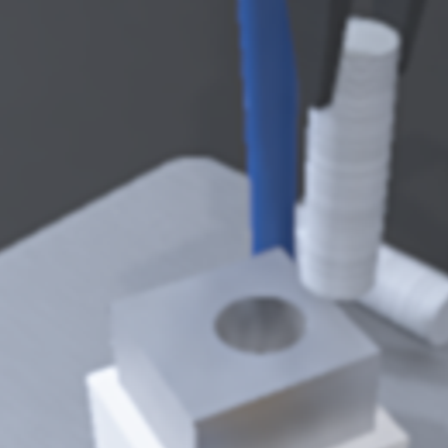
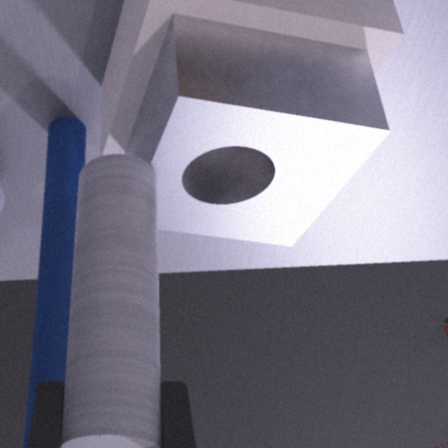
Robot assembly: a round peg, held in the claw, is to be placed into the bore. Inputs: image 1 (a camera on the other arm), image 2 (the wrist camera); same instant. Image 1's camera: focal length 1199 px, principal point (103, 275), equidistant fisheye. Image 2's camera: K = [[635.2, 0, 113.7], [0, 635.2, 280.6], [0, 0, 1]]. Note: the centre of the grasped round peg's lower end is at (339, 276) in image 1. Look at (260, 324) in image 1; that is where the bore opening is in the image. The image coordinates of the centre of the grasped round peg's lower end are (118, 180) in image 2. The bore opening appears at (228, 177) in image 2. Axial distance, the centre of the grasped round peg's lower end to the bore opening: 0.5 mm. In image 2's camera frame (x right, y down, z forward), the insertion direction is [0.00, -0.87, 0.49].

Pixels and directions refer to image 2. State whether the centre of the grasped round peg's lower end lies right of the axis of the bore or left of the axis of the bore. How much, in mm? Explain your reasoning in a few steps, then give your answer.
Tip at (118, 180), bore at (228, 177)
Gap along the axis ≈ 0.5 mm
Pushed straight in, it lands at (118, 178)
Its miss has a component of 110.2 px left
Scale that way ≈ 4.47 px/mm
Offset = 110.2 / 4.47 = 24.7 mm
Answer: 24.7 mm left

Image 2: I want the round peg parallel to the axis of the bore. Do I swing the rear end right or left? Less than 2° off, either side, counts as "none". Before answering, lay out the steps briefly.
Tip at (118, 180)
50 mm back along its center line: (112, 390)
If it were straight, that would be at (118, 394)
The difference has a component of 5.0 px left
At about 5.37 px/mm, that's 5.0 / 5.37 = 0.9 mm
Its rear end leans asin(0.9 / 50) = 1° that way, so its tip points right
Answer: none

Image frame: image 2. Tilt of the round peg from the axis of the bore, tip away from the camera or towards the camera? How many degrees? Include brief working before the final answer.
If it were straight, the round peg would be seen about 52° from end-on
It's seen about 50° from end-on
Its rear end leans 52 - 50 = 2° towards the camera, so its tip points away from the camera
Answer: 2° away

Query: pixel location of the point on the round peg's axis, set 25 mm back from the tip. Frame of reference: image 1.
(346, 185)

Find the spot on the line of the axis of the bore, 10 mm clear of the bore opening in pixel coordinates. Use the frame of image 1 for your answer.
(260, 288)

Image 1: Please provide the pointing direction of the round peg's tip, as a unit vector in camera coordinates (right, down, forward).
[0.05, 0.80, 0.60]

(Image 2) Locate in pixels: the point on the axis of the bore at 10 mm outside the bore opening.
(232, 213)

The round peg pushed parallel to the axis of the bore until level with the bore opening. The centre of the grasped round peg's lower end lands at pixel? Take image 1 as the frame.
(338, 278)

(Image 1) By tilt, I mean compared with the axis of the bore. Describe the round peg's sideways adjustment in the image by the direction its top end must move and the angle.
Left, 2°

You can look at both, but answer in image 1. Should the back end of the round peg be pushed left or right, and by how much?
Left, 2°
